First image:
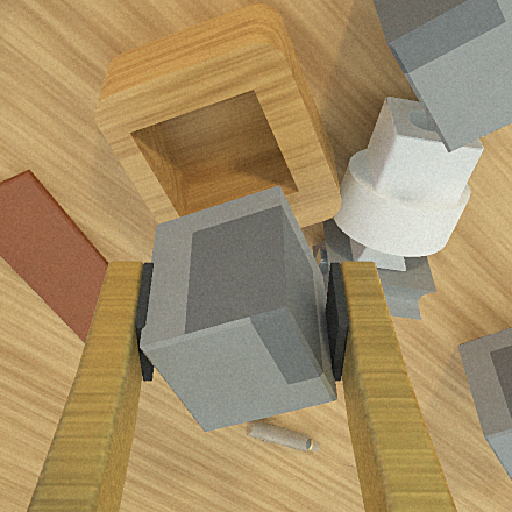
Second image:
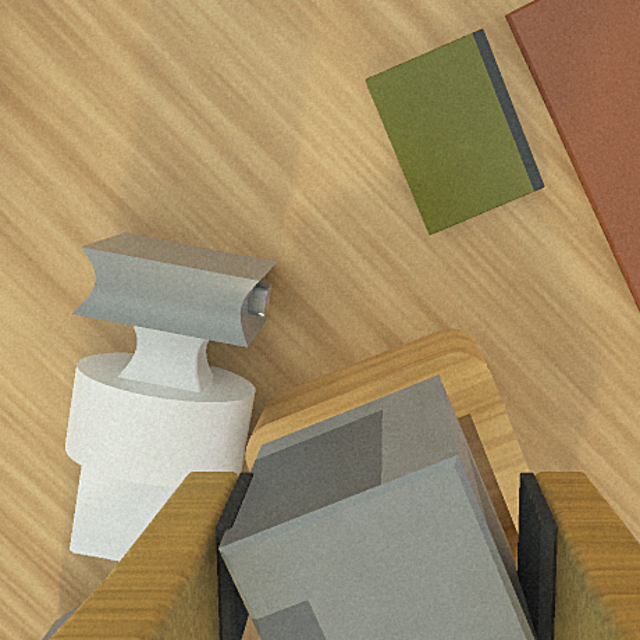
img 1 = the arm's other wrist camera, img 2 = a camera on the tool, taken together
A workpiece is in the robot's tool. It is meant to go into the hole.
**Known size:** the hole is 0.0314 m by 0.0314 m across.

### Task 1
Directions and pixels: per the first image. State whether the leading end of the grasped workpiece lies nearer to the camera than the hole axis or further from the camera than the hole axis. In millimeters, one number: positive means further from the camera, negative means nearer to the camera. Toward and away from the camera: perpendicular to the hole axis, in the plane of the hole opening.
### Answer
12

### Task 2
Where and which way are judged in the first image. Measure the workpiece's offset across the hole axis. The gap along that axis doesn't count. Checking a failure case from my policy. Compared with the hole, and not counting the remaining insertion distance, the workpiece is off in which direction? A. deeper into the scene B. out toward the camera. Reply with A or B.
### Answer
A

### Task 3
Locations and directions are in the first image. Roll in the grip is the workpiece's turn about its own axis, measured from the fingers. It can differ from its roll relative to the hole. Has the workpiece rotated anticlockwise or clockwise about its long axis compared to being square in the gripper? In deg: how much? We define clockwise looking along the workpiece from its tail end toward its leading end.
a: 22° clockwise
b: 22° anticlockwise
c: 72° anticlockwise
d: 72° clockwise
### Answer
b

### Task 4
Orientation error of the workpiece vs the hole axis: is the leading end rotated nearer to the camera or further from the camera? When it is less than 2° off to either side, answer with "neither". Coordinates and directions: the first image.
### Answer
neither

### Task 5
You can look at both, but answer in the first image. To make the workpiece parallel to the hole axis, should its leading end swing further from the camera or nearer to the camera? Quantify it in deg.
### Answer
0°

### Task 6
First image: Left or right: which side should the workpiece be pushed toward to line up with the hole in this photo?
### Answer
left

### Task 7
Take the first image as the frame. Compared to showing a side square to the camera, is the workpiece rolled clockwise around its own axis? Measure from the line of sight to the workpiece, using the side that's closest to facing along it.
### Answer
no
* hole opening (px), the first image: [217, 163]
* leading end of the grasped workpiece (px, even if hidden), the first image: [242, 248]
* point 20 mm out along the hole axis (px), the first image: [214, 215]
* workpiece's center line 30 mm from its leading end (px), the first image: [242, 347]
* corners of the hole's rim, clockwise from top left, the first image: [129, 132], [253, 89], [299, 191], [185, 226]
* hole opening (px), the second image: [420, 521]
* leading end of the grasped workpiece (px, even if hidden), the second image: [386, 492]
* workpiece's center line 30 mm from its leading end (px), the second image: [386, 585]
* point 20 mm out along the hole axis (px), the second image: [425, 574]
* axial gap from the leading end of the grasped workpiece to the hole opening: 17 mm
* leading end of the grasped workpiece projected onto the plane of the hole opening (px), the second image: [386, 455]
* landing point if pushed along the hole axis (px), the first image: [242, 203]
